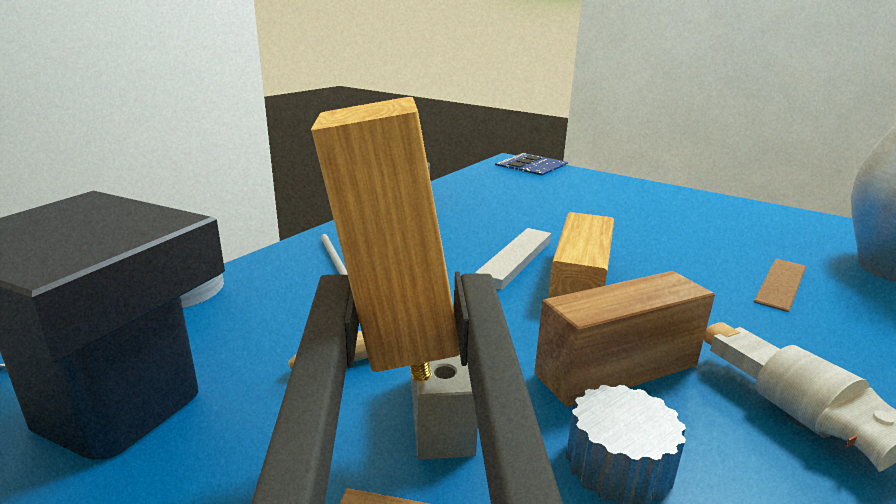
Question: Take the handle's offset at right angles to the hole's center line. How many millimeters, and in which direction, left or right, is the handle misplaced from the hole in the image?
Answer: 6.8 mm, left
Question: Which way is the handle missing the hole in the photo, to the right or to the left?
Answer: It's missing it to the left.
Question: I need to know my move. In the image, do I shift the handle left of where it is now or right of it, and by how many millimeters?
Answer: Right of it, 6.8 mm
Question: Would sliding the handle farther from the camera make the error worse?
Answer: No
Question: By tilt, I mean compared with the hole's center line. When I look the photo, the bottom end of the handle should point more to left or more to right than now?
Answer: left
